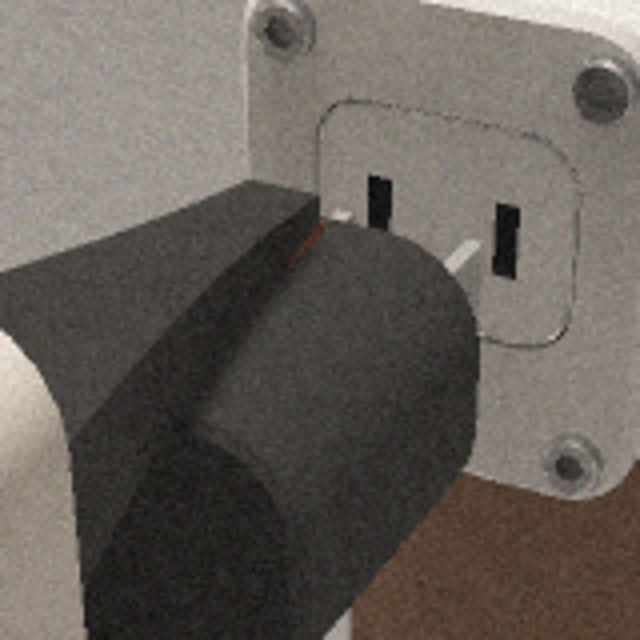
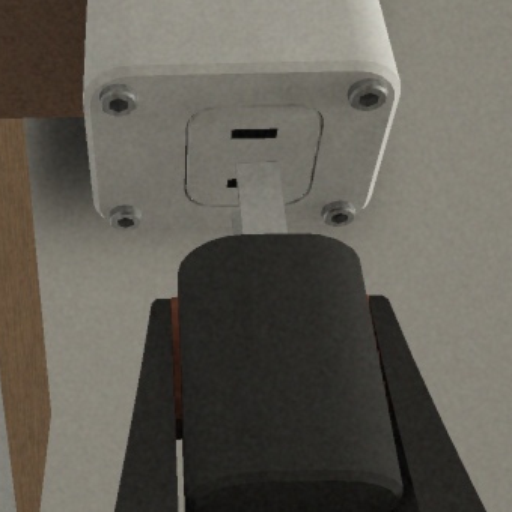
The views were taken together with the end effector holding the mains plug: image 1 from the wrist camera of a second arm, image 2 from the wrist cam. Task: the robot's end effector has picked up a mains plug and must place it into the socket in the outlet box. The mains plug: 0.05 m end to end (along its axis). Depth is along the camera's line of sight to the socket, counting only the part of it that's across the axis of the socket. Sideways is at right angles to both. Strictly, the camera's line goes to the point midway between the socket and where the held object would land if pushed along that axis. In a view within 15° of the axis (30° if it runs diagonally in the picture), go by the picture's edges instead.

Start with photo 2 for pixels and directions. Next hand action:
It's lined up and straight, so slide it straight in.
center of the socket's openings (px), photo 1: (442, 227)
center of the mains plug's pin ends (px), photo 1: (410, 256)
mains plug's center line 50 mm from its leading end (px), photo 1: (125, 542)
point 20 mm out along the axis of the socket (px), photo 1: (343, 325)
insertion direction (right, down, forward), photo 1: [0.48, -0.59, 0.65]
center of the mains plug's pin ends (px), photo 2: (253, 188)
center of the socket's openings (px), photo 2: (251, 159)
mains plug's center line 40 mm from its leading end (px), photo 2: (280, 437)
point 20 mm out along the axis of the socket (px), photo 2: (262, 265)
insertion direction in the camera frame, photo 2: [-0.01, -0.76, 0.65]
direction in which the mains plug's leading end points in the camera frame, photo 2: [-0.01, -0.77, 0.64]
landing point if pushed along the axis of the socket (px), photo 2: (250, 158)
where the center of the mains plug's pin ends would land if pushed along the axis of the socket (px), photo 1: (439, 228)
